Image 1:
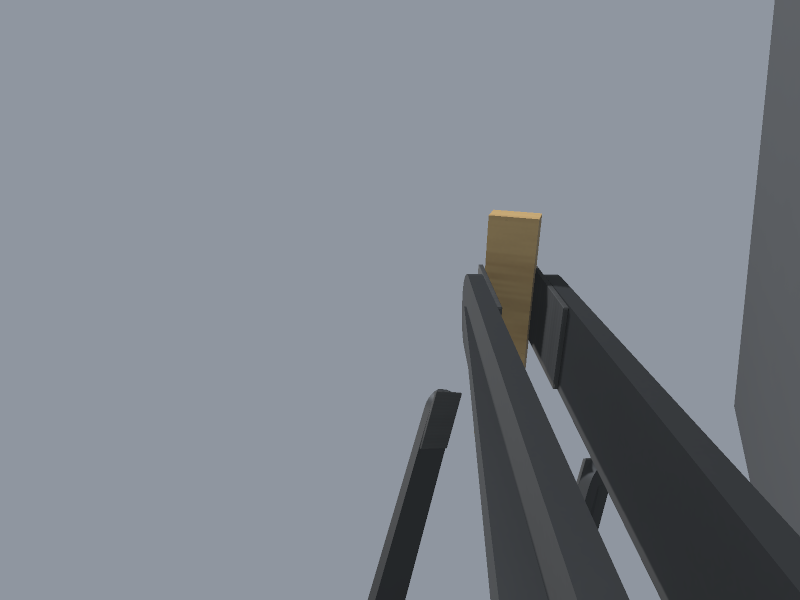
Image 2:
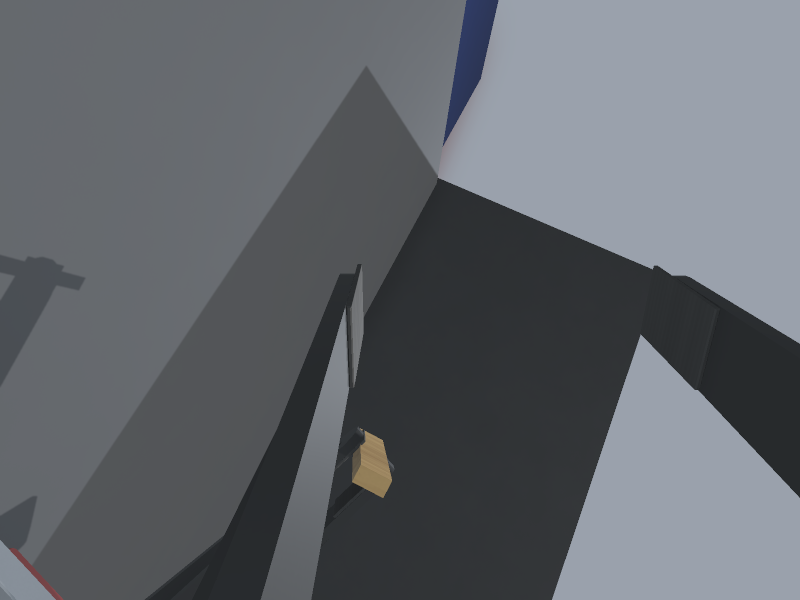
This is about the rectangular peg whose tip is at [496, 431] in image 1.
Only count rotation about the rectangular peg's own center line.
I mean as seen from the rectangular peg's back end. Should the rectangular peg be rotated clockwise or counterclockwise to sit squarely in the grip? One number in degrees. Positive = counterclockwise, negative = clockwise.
19.6

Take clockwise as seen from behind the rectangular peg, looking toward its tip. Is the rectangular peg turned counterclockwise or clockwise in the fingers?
Clockwise

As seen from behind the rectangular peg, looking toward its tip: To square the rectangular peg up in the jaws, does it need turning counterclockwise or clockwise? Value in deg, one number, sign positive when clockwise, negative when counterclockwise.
-19.6

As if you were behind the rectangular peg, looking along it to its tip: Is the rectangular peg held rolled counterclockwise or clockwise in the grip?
Clockwise
